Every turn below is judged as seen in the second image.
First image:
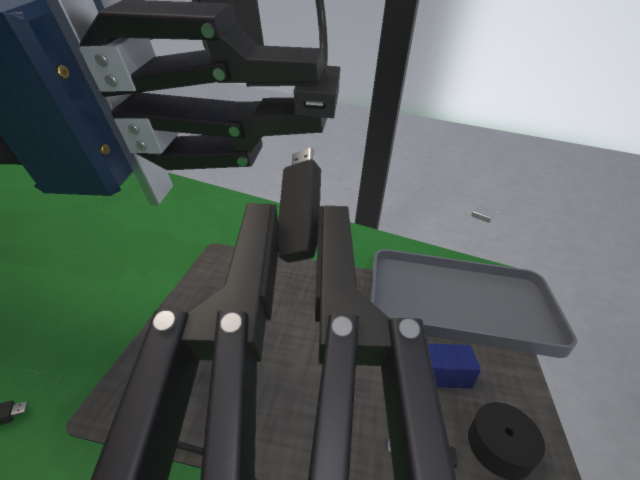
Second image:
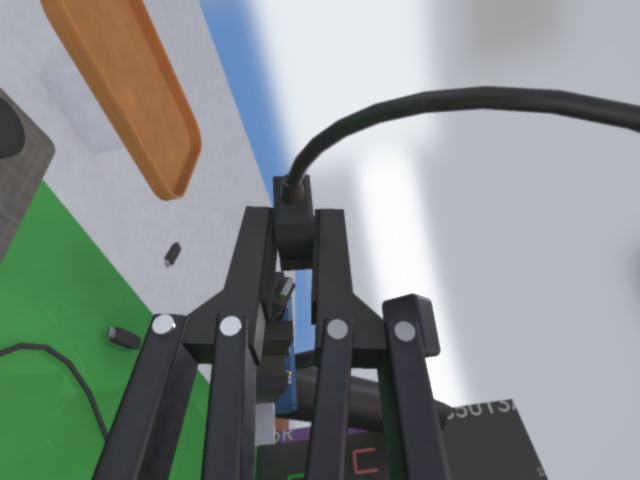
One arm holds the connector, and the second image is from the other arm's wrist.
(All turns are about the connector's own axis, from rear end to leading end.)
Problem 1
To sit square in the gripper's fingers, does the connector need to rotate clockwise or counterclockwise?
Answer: counterclockwise
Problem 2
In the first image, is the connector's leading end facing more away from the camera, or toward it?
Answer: away
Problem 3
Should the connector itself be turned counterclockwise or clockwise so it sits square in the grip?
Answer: counterclockwise
